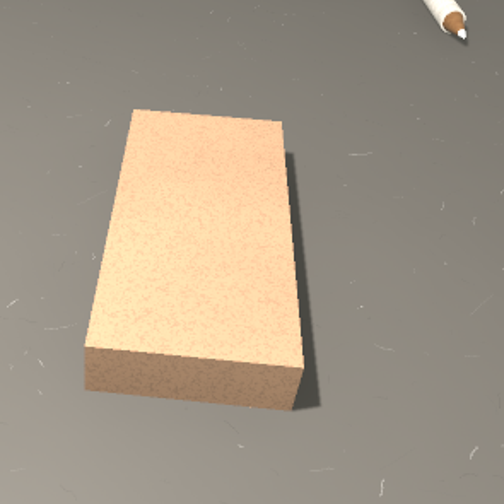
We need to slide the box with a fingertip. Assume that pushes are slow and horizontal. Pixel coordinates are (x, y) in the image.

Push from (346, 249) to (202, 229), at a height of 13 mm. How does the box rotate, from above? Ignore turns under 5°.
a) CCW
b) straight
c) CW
b
